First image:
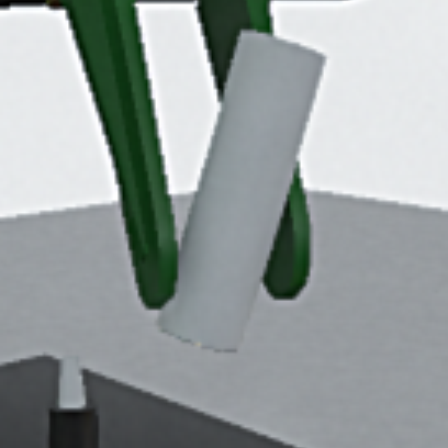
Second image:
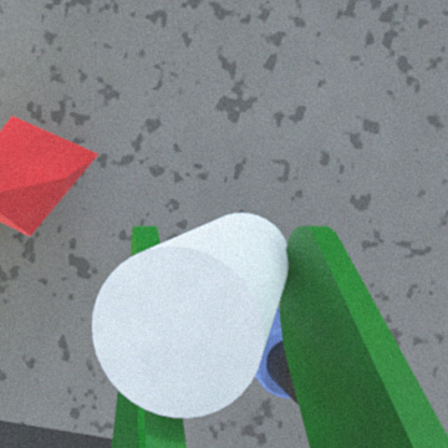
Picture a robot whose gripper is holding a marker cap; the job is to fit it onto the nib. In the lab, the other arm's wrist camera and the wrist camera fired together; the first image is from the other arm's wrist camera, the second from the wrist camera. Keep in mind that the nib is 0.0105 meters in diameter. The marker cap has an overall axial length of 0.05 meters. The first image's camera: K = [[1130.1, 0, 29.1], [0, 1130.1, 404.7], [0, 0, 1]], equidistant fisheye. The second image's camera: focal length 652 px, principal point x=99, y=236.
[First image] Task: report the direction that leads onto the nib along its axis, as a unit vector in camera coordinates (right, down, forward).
[0.05, 0.95, 0.31]
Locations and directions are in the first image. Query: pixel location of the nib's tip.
x=70, y=357
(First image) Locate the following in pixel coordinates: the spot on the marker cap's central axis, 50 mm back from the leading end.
x=284, y=45
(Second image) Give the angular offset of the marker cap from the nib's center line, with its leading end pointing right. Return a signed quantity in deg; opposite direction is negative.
+18
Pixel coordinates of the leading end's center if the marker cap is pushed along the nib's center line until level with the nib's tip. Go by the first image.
x=197, y=390
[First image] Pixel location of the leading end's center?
x=197, y=338
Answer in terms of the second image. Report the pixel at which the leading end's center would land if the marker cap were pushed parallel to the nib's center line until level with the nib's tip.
x=230, y=253
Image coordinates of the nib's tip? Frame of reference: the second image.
x=329, y=400
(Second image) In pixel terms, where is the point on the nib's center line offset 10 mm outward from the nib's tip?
x=350, y=421
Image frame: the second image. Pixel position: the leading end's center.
x=241, y=259
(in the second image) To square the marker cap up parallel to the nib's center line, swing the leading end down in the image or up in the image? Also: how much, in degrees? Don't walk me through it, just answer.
0 degrees
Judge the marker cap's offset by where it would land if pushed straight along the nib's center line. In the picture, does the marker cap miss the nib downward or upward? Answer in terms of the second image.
It misses upward in the picture.
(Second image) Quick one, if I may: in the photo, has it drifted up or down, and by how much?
Up, 25.5 mm
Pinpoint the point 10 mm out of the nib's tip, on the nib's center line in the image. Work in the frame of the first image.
x=68, y=304
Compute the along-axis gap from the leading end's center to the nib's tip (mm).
8.9 mm
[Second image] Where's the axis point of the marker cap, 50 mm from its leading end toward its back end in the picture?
x=174, y=332
